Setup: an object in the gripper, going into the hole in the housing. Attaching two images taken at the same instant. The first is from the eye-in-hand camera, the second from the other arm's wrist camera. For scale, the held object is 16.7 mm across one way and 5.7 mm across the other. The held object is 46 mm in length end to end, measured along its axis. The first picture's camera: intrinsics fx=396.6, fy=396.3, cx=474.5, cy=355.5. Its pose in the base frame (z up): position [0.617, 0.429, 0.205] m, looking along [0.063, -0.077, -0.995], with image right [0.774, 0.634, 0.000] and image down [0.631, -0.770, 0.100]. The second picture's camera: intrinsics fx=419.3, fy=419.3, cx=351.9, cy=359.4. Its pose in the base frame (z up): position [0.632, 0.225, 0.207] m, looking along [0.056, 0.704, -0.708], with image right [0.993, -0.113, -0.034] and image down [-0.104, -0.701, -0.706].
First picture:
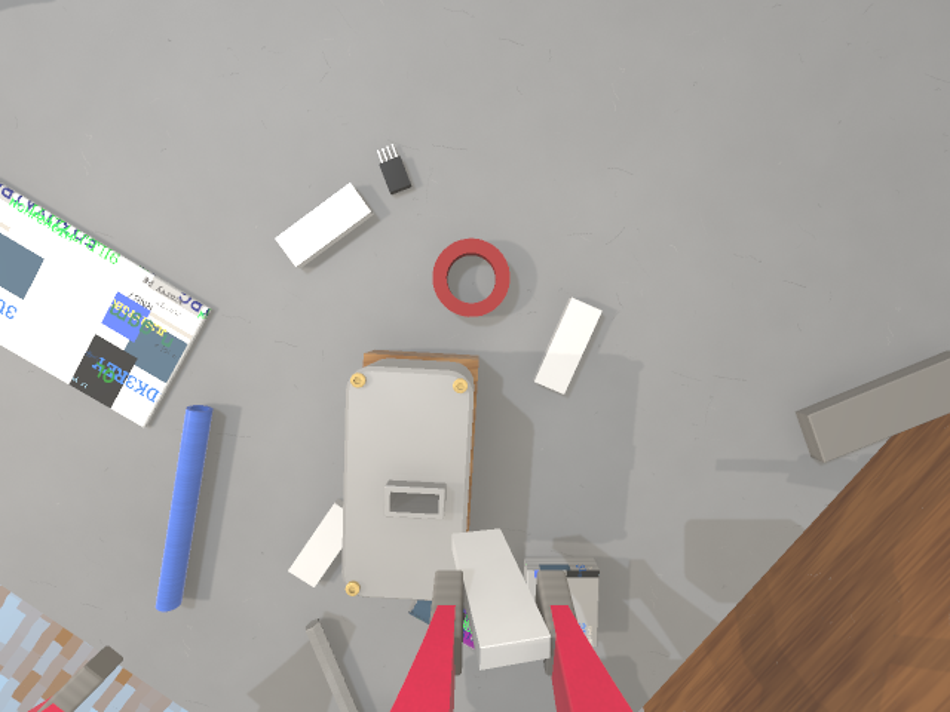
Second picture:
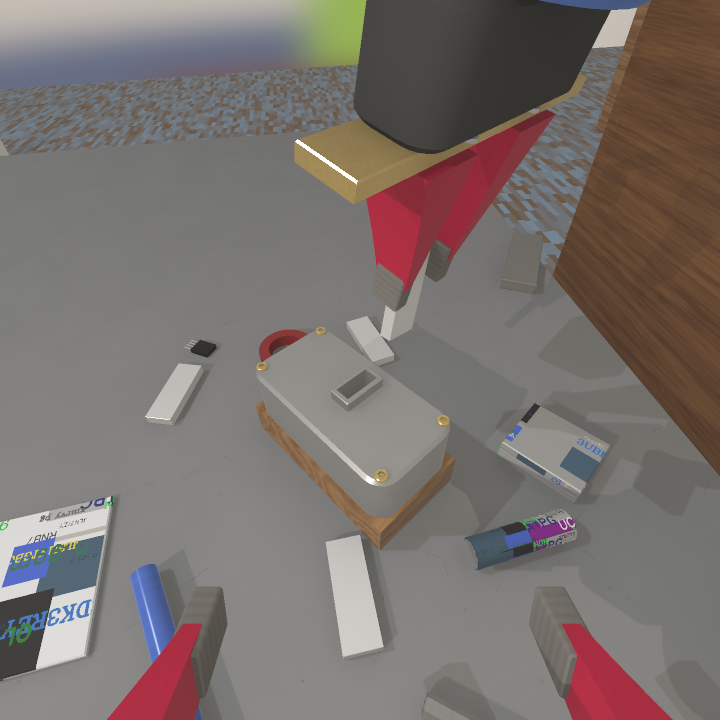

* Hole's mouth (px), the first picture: [414, 503]
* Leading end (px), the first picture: [476, 538]
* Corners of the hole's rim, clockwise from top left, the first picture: [390, 491], [439, 494], [438, 514], [389, 511]
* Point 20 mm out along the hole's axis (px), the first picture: [405, 530]
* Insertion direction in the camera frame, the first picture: [0.00, -0.10, 0.99]
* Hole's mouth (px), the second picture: [356, 383]
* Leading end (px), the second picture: [396, 332]
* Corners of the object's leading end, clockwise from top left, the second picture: [380, 335], [402, 323], [411, 329], [389, 341]
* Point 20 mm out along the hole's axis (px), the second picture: [355, 353]
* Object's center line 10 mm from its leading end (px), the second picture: [400, 314]
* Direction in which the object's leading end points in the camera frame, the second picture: [-0.11, 0.79, 0.61]
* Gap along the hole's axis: 19.0 mm
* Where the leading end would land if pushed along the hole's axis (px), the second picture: [394, 360]
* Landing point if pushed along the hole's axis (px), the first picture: [476, 511]
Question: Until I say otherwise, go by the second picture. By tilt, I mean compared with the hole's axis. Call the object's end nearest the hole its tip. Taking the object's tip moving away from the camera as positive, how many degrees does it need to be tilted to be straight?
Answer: 8°
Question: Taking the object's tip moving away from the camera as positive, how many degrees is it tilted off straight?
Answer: -8°
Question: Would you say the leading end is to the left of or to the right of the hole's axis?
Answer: Right
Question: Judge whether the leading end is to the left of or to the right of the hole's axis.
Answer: Right
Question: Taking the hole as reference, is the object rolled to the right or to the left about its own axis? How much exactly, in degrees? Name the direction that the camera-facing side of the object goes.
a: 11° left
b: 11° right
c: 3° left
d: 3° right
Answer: d
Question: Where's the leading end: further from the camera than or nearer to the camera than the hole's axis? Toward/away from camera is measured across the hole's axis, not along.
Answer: Further
